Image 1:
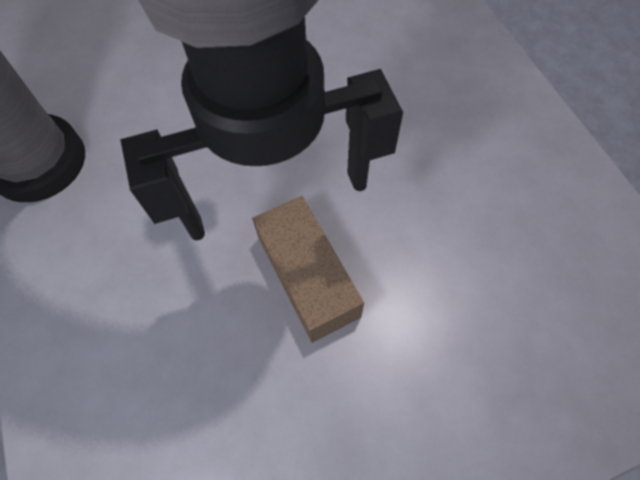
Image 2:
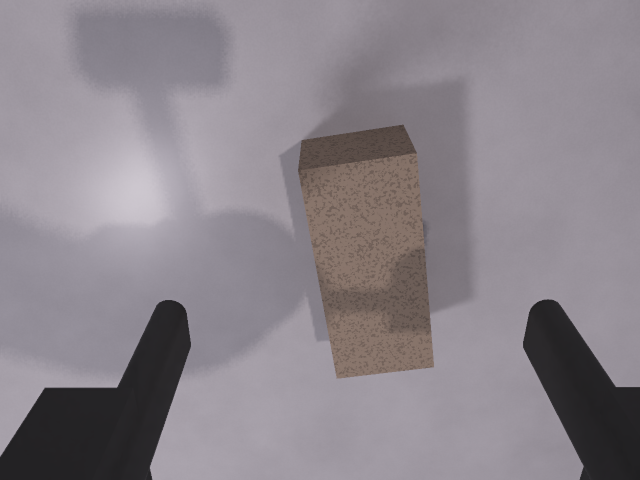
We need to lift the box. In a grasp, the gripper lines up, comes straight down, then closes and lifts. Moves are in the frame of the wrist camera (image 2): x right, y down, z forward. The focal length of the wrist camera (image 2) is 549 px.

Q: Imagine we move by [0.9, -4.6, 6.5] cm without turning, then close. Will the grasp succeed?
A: Yes.

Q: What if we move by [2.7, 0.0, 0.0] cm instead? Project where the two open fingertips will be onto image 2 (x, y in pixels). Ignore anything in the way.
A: [277, 328] and [615, 327]

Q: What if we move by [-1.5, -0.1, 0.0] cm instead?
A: [139, 323] and [476, 323]
